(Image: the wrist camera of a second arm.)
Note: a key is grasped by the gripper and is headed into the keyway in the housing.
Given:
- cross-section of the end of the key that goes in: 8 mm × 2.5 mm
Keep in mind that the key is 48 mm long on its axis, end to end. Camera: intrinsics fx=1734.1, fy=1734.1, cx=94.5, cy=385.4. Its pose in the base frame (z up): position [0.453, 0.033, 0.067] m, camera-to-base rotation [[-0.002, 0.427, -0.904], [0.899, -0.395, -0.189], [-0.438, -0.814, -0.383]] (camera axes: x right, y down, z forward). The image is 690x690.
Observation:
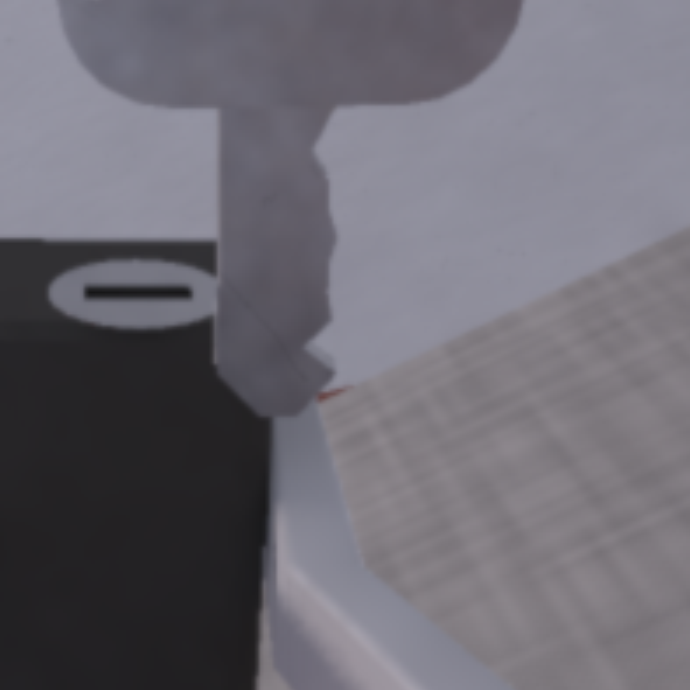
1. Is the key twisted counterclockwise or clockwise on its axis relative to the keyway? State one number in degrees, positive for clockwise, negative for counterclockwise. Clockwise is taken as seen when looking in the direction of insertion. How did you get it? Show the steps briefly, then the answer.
Across its tip, its midline runs from (258, 408) to (295, 408)
Matched to the keyway, that would run from (258, 408) to (295, 407)
So it's rolled about 1° clockwise
Final answer: 1
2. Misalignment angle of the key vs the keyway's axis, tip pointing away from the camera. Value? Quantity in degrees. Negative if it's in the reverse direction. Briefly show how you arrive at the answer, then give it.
Tip at (277, 408)
20 mm back along its center line: (284, 109)
If it were straight, that would be at (293, 109)
The difference has a component of 0.5 px away from the camera
At about 4.7 px/mm, that's 0.5 / 4.7 = 0.1 mm
Its back end leans asin(0.1 / 20) = 0° that way
Final answer: 0
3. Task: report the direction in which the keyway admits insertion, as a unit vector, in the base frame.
[0.00, -0.44, -0.90]
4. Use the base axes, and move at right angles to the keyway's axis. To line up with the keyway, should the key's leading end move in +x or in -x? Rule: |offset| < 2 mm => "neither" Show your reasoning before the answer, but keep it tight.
Move right ≈ -10.1 mm, along [0.07, 0.89, -0.44]
Move away from the camera ≈ 22.9 mm, along [-1.00, 0.06, -0.03]
x: -10.1 × 0.07 + 22.9 × -1.0 = -23.6 mm
Final answer: -x
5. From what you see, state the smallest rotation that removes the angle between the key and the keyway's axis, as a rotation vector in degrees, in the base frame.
[-2, 0, 0]
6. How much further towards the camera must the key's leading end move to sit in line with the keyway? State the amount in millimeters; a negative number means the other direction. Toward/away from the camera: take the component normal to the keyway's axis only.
-22.9
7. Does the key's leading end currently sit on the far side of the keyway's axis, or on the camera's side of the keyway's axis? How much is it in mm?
Camera's side, 22.9 mm
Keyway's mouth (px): (138, 292)
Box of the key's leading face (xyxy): [257, 400, 297, 416]
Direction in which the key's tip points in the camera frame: [0.02, 0.91, 0.42]
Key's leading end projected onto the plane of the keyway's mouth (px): (276, 429)
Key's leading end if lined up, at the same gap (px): (138, 274)
